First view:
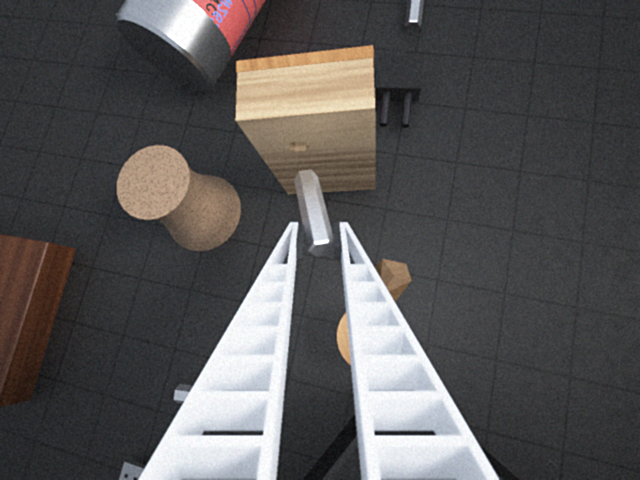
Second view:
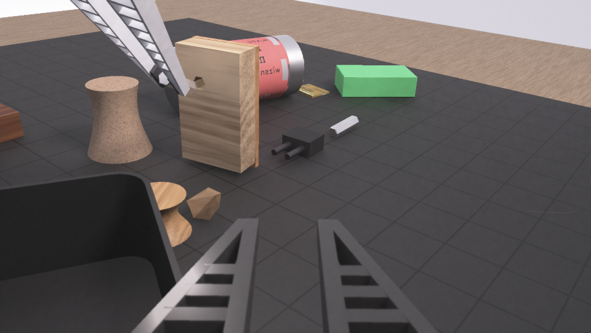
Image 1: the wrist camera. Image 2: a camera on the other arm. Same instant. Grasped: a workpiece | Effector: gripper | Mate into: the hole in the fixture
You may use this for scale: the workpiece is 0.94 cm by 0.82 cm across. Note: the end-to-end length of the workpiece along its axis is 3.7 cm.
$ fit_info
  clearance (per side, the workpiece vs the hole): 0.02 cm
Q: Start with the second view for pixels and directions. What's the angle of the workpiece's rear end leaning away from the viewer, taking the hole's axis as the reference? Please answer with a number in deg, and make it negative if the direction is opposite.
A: -24

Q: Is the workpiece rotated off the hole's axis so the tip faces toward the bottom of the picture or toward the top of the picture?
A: Down

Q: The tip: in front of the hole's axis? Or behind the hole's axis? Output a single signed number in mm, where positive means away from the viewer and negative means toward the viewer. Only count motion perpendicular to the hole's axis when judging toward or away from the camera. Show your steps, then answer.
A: The second view: tip at (189, 87), hole at (199, 83)
The first view: tip at (305, 177), hole at (298, 146)
Let g be the gap along the axis, d the offset away from the second view's camera, and s the offset downward in the second view
s ≈ 0.0 mm
In the second view it looks 6.3 mm out along the axis: 0.64 g + 0.77 d = 6.3
In the first view it looks 11.7 mm out along the axis: 0.9 g + 0.27 d + 0.34 s = 11.7
Solving: g = 14.0 mm, d = -3.5 mm
Answer: -3.5
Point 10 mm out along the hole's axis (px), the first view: (298, 169)
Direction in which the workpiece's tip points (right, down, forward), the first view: [-0.17, -0.76, 0.63]
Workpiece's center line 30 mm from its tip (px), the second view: (170, 79)
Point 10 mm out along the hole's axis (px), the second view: (189, 87)
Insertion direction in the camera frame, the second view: [0.44, -0.38, 0.81]
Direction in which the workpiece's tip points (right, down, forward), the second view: [0.17, -0.01, 0.99]
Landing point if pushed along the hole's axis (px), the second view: (203, 81)
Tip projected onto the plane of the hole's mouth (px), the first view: (305, 144)
